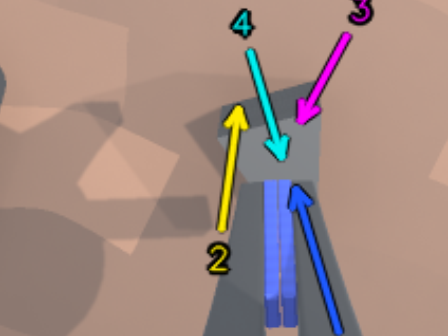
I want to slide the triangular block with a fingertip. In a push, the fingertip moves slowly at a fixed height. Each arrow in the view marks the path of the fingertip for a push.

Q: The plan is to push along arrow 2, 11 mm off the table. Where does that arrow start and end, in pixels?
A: From (221, 228) to (238, 109)

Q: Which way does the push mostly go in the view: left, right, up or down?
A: up

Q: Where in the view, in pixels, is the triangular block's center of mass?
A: (283, 156)

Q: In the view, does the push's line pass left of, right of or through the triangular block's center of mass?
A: Left of it

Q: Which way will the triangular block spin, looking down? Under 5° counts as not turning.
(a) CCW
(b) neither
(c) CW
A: c
